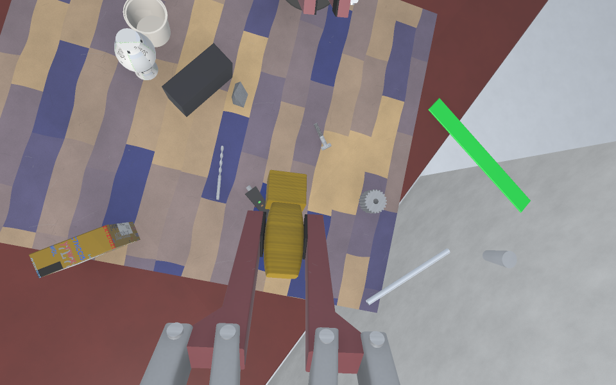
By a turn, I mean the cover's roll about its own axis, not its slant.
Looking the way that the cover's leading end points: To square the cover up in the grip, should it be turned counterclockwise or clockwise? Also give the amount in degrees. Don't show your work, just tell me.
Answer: counterclockwise, 8 degrees
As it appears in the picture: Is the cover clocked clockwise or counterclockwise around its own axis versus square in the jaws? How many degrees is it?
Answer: clockwise, 8 degrees
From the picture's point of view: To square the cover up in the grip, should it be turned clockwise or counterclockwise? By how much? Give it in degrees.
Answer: counterclockwise, 8 degrees
